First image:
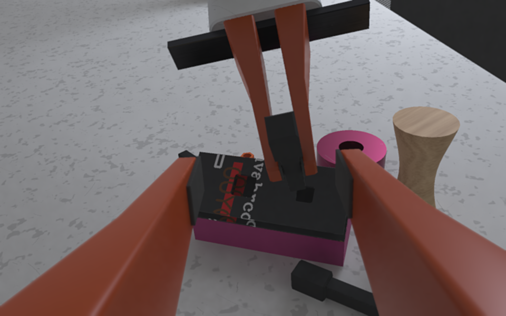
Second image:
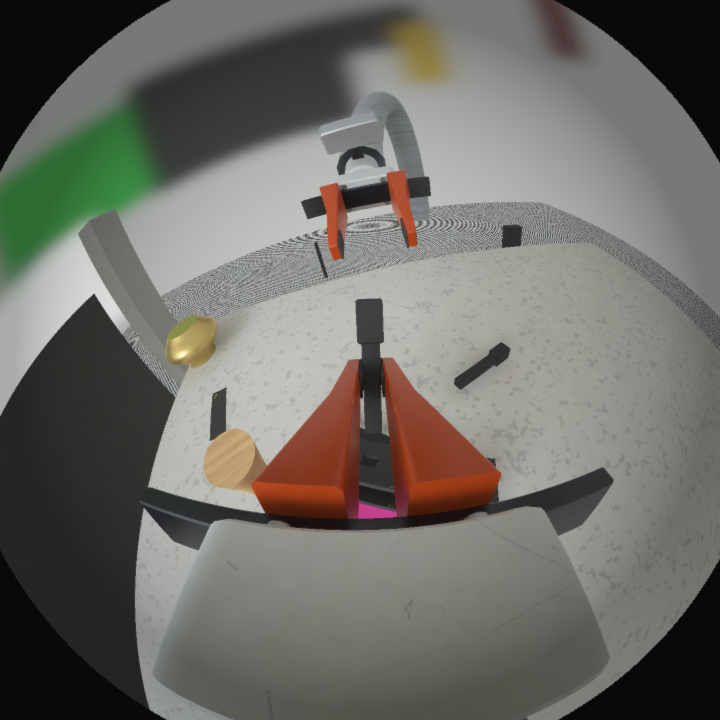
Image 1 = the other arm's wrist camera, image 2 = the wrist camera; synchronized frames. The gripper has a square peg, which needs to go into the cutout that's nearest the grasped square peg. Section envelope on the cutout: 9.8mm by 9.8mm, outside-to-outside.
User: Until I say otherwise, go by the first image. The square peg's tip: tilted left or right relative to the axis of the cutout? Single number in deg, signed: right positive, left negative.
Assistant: -1
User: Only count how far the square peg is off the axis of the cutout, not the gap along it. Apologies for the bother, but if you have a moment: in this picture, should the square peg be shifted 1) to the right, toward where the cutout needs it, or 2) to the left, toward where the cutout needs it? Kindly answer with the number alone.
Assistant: 1
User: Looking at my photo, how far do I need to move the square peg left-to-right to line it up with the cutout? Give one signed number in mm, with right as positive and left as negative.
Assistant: +2.4 mm
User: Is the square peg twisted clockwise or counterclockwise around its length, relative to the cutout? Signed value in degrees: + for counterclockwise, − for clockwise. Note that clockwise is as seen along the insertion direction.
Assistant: 21
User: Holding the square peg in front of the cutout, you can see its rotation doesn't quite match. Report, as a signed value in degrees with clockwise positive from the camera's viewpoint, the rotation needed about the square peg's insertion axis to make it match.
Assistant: +21 degrees
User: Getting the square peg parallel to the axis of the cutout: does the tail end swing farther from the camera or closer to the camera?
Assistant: farther
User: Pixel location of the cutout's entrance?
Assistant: (304, 194)
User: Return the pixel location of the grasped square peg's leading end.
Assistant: (296, 182)
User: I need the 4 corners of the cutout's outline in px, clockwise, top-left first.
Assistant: (298, 184), (315, 187), (312, 203), (294, 200)
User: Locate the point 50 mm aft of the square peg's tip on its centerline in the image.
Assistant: (285, 142)
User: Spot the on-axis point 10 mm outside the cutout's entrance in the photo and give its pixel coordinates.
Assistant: (302, 187)
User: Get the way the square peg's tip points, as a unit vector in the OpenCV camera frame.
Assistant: [0.18, 0.39, 0.90]
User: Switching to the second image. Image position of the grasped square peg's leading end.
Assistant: (373, 429)
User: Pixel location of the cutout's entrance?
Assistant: (369, 460)
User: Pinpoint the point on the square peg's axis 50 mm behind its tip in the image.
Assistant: (370, 332)
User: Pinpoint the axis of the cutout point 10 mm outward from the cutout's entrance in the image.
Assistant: (369, 446)
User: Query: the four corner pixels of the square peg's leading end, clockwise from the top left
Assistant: (365, 425), (381, 425), (382, 432), (365, 433)
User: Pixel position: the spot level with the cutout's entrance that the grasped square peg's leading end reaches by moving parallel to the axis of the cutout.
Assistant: (373, 459)
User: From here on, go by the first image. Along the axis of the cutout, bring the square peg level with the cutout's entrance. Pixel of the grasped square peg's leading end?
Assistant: (301, 196)
